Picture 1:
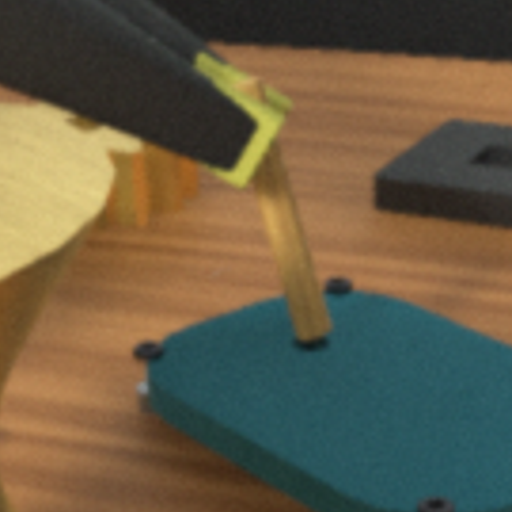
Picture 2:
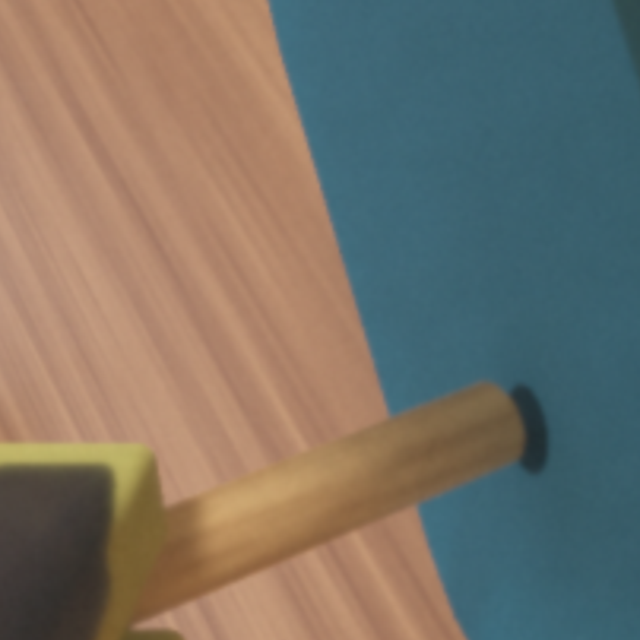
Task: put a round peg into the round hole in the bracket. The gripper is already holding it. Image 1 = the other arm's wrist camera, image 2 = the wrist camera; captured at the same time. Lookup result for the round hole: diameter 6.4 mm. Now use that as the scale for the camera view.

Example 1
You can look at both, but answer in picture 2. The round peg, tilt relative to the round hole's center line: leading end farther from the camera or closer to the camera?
Farther
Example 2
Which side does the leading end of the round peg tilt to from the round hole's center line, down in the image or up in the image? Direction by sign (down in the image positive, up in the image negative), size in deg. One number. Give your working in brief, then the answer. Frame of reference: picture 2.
Leading end at (495, 423)
20 mm back along its center line: (253, 522)
If it were straight, that would be at (216, 470)
The difference has a component of 57.9 px down in the image
At about 15.71 px/mm, that's 57.9 / 15.71 = 3.7 mm
Its rear end leans asin(3.7 / 20) = 11° that way, so its leading end points up in the image
Answer: -11
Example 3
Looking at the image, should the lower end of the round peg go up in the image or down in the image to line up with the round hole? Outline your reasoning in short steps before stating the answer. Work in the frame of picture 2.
Leading end at (495, 423), round hole at (527, 429)
Gap along the axis ≈ 2.1 mm
Pushed straight in, it lands at (523, 418)
Its miss has a component of 11.9 px up in the image
Scale that way ≈ 14.44 px/mm
Offset = 11.9 / 14.44 = 0.8 mm
Answer: Down
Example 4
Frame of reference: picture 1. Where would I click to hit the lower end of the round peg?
(314, 332)
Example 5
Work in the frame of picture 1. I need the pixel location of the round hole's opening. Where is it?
(311, 343)
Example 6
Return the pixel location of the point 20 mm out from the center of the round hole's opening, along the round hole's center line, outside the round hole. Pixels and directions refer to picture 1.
(307, 228)
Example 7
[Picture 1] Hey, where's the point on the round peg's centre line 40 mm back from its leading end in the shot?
(247, 97)
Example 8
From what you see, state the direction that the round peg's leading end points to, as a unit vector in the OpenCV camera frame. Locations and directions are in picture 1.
[0.26, 0.92, 0.29]
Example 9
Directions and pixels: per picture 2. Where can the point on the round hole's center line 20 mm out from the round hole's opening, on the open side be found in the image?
(251, 477)
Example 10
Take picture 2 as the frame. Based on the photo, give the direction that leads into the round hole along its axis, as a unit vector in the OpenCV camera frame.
[0.85, -0.20, 0.49]
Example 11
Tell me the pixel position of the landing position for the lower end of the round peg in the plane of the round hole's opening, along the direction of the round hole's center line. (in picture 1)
(314, 344)
